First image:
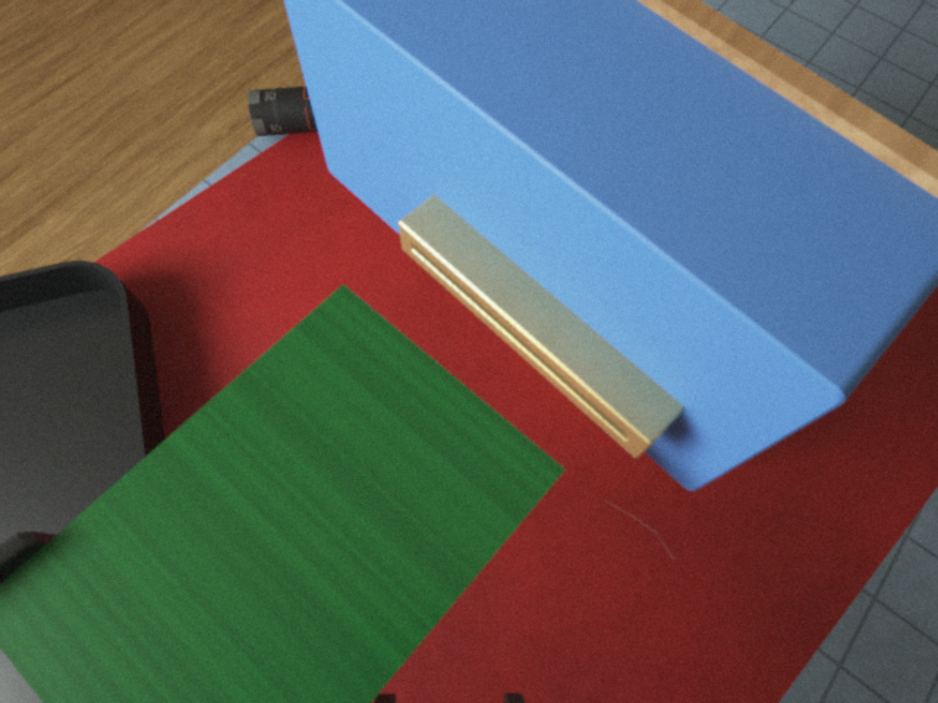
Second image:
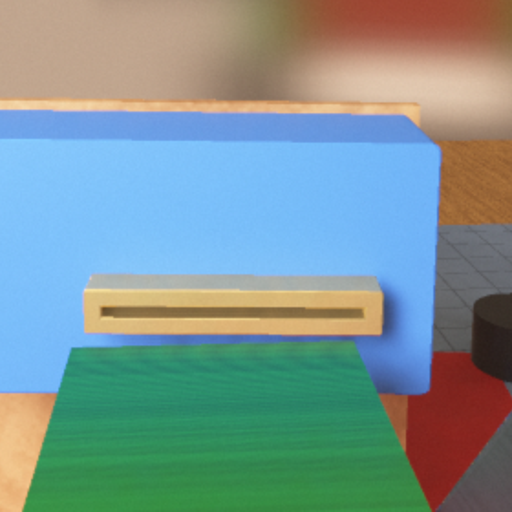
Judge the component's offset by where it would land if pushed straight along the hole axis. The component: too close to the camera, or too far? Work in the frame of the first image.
Too far

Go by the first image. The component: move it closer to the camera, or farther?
Closer

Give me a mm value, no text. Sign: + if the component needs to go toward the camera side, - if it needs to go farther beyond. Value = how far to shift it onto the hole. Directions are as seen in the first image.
3

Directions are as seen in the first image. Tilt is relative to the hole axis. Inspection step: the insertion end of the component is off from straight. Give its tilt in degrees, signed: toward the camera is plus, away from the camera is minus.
-2.0°

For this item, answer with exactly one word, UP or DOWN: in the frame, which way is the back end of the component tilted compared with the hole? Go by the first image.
DOWN

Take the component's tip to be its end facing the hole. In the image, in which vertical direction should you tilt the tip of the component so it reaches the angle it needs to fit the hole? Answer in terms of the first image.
Down

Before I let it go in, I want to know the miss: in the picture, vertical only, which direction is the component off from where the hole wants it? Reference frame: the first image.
Up

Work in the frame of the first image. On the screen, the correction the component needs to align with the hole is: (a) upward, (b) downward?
(b) downward

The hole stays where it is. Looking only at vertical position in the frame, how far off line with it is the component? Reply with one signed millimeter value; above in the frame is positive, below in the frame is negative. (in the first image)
+4 mm
